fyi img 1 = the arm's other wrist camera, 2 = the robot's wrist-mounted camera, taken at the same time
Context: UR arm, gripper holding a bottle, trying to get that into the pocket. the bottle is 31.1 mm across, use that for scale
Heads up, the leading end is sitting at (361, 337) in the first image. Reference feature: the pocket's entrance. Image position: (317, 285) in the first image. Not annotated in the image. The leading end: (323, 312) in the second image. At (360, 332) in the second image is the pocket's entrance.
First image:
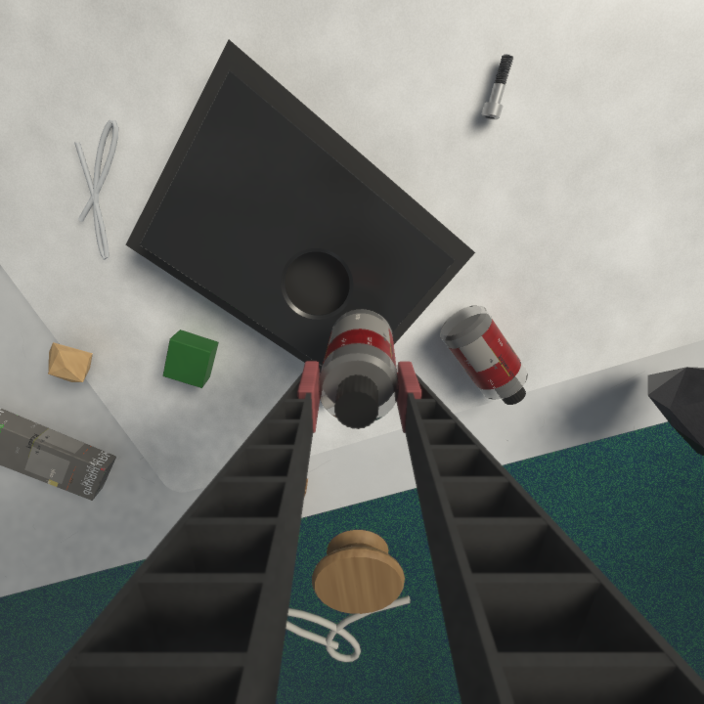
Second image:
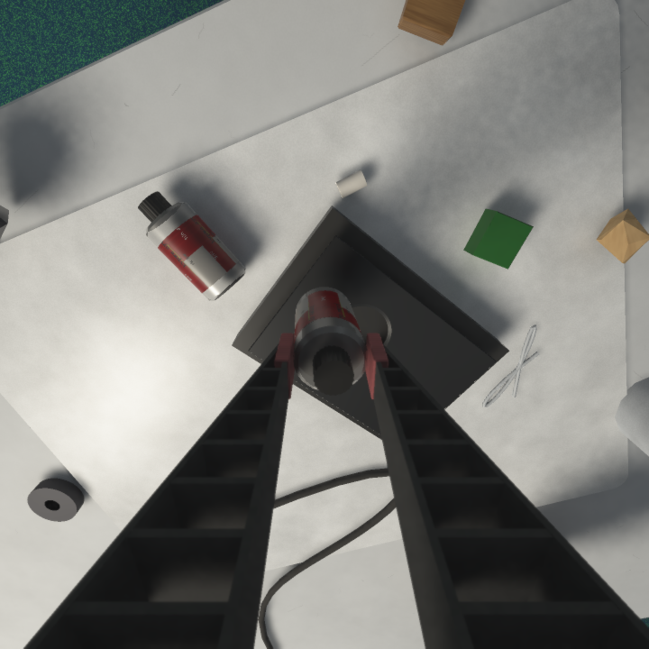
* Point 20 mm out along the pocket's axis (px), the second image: (364, 347)
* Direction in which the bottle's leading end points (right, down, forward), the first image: [0.06, -0.41, 0.91]
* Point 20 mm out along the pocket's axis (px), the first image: (313, 295)
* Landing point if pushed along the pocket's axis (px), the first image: (360, 323)
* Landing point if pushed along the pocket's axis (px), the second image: (323, 300)
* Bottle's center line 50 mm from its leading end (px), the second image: (330, 356)
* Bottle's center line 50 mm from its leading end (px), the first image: (358, 386)

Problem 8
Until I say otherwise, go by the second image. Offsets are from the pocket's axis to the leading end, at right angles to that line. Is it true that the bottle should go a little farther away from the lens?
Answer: Yes

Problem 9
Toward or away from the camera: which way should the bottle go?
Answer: Away from the camera
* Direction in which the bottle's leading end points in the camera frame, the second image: [-0.06, -0.40, 0.92]

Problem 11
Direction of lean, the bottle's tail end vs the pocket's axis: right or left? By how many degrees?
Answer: Right, 3°

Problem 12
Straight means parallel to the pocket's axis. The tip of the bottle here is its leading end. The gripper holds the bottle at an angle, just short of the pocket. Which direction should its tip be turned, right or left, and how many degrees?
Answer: Right, 3 degrees

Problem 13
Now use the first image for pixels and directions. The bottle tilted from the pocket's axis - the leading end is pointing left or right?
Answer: Right

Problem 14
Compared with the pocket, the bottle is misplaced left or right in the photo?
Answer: Right

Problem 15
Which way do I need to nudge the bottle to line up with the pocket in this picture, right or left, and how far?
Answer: Left, 25 mm
